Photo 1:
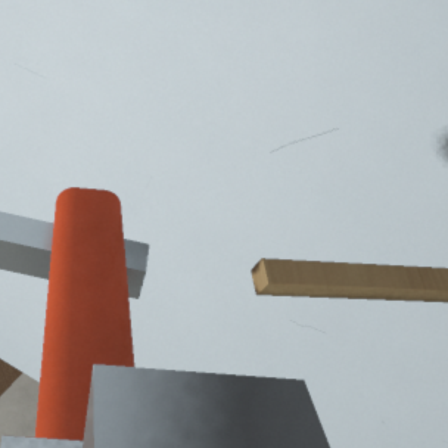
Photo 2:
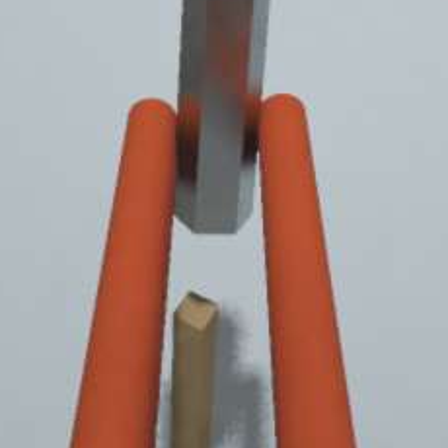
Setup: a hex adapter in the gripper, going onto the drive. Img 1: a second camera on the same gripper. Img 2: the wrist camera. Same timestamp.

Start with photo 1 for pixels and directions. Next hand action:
Tilt the hex adapter's rear end 10° toward the bottom of the picture and 12° to the near side, pivoting on its leading end. Twist it 3° clockwise, as seen from its rear end. Shift the hex adapter 3.6 mm to the far side. Then push it straight on.

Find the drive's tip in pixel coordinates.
(259, 276)

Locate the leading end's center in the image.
(142, 271)

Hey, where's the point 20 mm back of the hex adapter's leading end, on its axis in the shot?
(48, 250)

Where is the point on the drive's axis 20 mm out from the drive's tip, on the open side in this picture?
(174, 272)

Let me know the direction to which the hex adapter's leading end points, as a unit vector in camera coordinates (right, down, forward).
[0.98, 0.22, 0.01]

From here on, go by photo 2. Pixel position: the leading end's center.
(212, 215)

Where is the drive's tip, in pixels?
(195, 309)

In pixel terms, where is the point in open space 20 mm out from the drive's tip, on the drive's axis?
(198, 235)

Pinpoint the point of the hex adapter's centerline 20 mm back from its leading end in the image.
(219, 103)

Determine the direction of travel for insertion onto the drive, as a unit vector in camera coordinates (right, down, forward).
[-0.05, 0.82, 0.57]

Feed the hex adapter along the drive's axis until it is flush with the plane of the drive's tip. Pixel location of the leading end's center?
(206, 324)

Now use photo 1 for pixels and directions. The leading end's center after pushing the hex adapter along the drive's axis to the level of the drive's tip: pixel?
(267, 277)

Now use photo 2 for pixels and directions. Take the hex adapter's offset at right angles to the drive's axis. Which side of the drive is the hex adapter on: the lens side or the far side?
the lens side
